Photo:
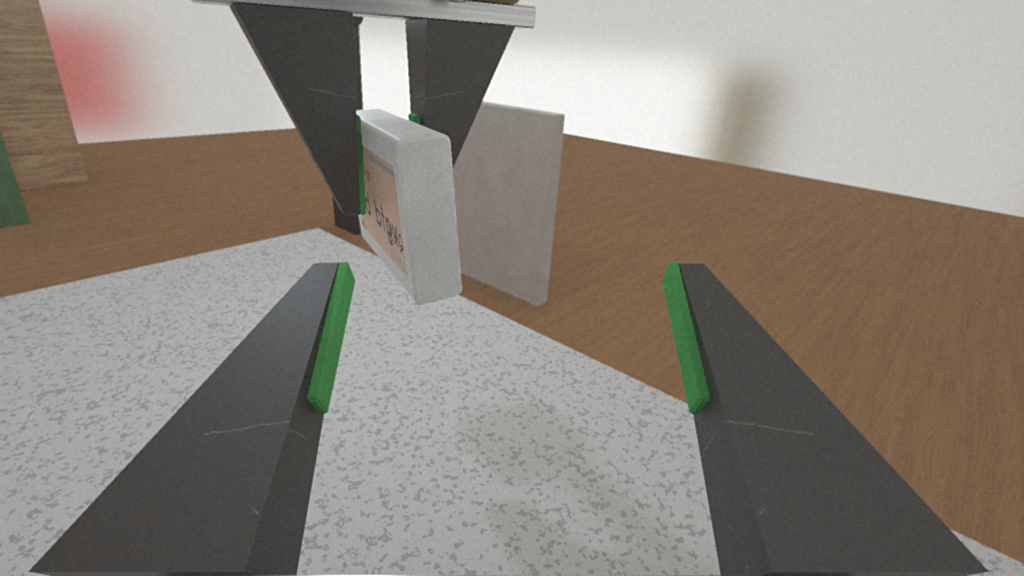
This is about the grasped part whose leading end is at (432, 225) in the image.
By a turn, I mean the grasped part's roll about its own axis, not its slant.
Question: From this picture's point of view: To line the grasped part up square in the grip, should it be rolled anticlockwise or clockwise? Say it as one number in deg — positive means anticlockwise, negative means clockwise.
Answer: -5
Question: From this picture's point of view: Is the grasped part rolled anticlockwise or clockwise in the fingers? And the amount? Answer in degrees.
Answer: Anticlockwise, 5°
